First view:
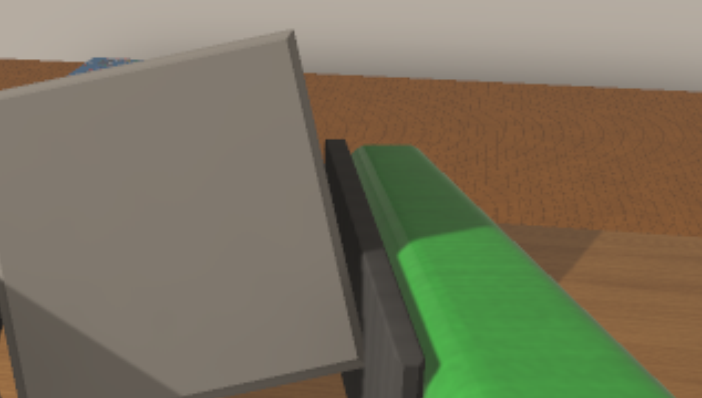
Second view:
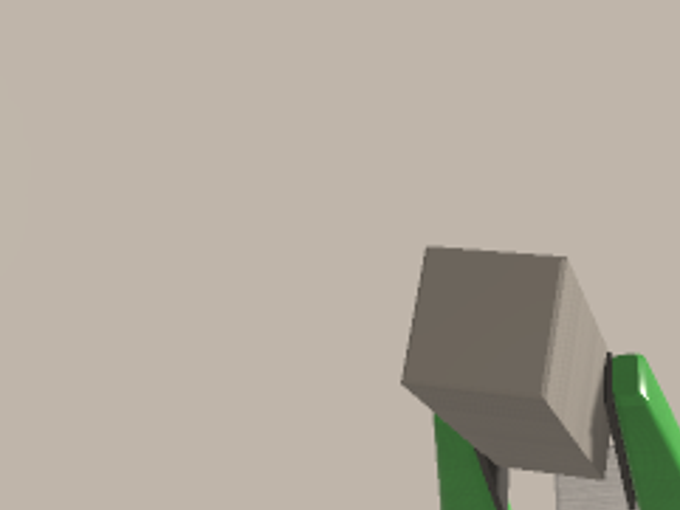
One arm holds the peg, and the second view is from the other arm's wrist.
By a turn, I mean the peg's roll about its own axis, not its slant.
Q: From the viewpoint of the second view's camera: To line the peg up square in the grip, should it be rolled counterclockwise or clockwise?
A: counterclockwise
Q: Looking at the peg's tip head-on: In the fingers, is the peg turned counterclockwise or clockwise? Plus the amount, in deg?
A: 12° clockwise
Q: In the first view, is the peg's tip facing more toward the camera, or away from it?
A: away
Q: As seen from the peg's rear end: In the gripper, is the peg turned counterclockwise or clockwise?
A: counterclockwise
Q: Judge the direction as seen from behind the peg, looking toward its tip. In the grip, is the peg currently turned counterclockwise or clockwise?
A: counterclockwise
